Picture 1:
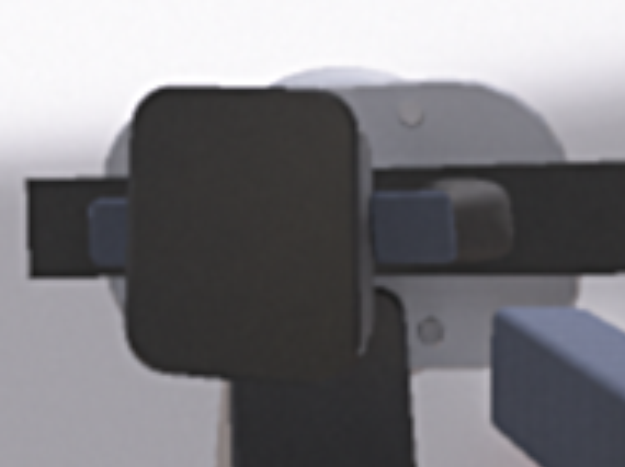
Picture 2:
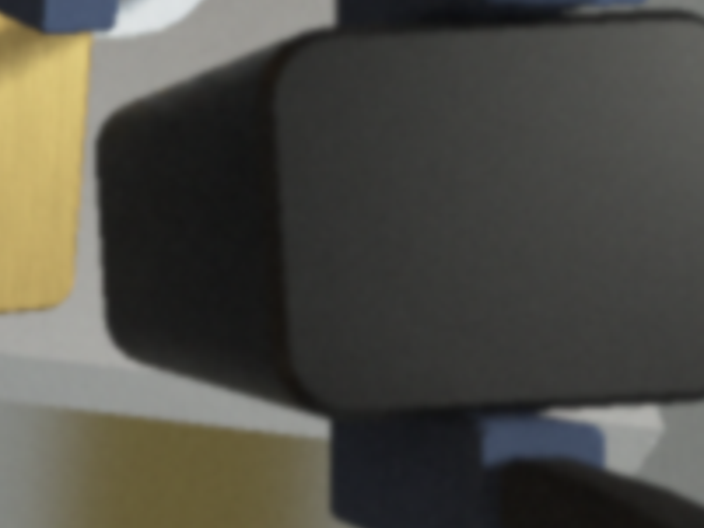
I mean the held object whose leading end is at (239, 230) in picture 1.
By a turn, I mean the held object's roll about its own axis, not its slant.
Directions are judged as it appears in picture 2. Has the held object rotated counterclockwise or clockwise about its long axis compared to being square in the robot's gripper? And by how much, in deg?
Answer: counterclockwise, 4°
